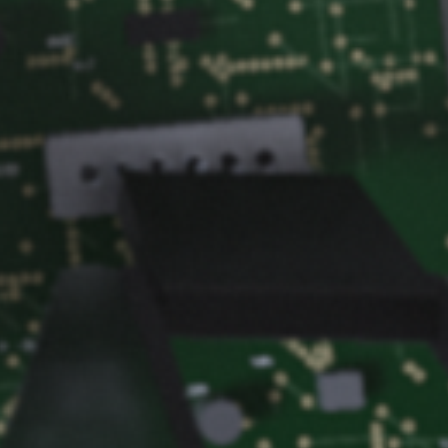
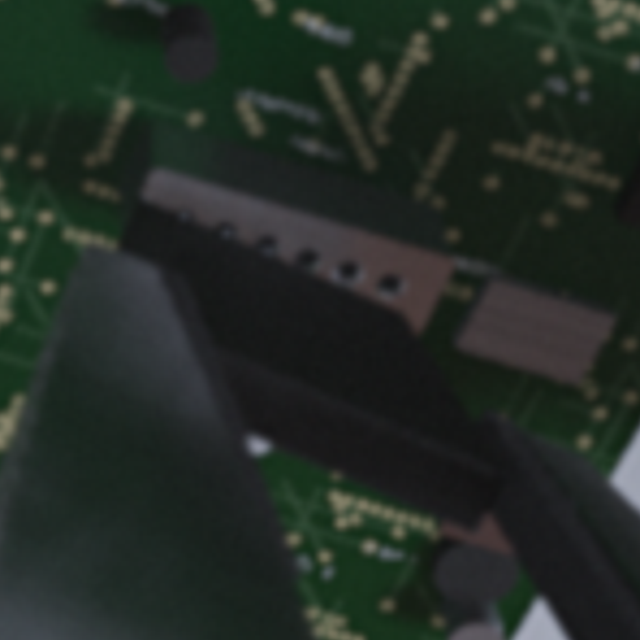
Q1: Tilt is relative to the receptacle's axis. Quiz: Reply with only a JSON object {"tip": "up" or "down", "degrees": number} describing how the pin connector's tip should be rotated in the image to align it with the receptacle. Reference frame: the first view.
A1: {"tip": "down", "degrees": 15}
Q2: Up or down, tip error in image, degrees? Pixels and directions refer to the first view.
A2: Up 15°
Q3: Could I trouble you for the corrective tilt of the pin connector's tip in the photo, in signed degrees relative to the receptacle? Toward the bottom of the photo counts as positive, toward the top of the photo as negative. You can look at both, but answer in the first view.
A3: +15°
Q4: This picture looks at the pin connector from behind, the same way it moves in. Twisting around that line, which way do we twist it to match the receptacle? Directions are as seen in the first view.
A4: Counterclockwise.
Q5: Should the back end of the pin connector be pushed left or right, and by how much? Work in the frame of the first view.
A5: Left, 2°
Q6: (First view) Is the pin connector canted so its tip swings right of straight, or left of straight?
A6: Left
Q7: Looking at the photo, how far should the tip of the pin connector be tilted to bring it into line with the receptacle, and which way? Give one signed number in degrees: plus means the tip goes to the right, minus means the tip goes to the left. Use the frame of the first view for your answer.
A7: 2°
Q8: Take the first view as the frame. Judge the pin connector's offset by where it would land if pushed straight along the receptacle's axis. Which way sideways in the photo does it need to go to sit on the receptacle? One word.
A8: left
